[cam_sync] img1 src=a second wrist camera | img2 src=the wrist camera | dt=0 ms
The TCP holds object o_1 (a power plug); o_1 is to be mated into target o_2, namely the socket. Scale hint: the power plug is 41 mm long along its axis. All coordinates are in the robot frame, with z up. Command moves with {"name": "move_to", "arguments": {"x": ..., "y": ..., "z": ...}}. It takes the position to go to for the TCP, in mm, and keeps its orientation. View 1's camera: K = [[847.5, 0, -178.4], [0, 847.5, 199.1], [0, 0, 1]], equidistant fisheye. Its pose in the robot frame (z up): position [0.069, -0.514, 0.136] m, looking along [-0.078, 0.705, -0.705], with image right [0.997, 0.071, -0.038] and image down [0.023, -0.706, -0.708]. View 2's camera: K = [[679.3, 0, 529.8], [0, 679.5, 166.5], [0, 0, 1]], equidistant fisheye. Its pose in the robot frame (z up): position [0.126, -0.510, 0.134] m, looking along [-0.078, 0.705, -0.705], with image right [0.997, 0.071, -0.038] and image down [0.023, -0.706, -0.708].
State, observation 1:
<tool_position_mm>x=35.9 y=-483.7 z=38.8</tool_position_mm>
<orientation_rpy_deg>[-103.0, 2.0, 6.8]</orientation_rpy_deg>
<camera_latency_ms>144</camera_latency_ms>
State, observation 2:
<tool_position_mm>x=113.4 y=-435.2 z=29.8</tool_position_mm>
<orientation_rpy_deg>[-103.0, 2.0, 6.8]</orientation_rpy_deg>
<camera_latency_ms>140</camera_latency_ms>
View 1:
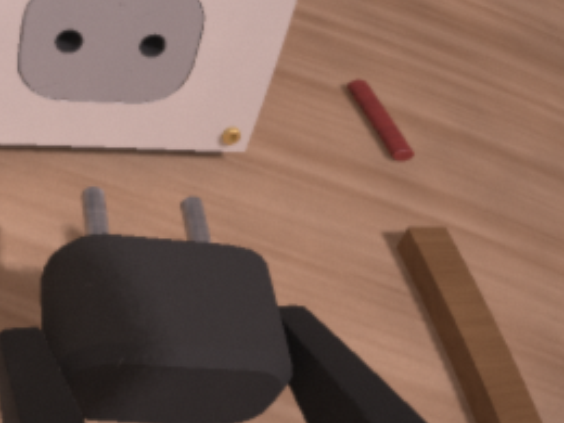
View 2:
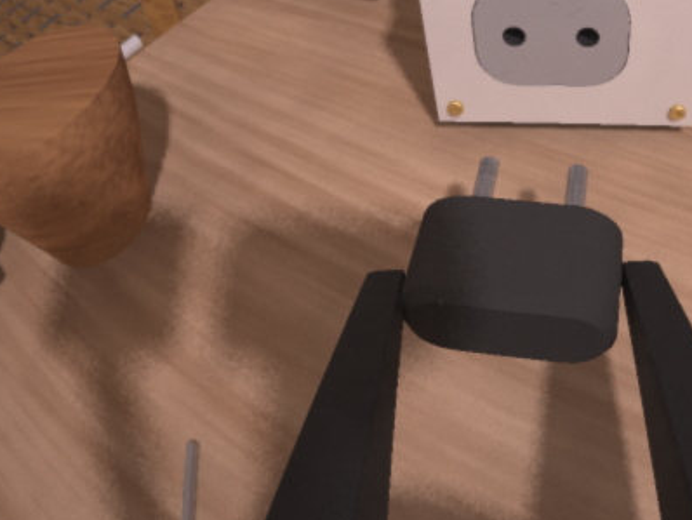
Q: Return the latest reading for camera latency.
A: 140 ms
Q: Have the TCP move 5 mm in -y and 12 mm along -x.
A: {"name": "move_to", "arguments": {"x": 101.4, "y": -440.2, "z": 29.8}}
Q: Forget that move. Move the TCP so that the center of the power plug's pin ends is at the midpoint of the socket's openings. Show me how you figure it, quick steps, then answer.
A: Now at x=113.4 y=-435.2 z=29.8
Move by x=1.5 y=43.2 z=3.9
x: 113.4 + 1.5 = 114.9
y: -435.2 + 43.2 = -392.0
z: 29.8 + 3.9 = 33.7
=> {"name": "move_to", "arguments": {"x": 114.9, "y": -392.0, "z": 33.7}}
